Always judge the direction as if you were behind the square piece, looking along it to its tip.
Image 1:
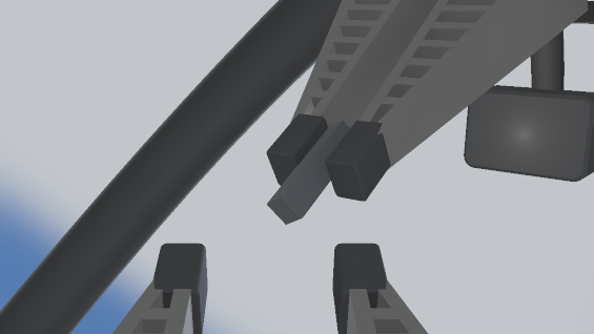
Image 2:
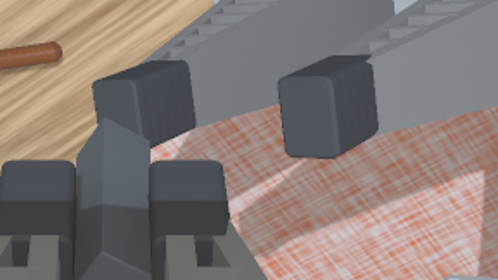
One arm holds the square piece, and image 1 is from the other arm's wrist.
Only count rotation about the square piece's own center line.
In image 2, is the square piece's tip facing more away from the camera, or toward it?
Away

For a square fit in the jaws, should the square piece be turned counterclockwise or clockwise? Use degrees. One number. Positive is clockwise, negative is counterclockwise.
-31
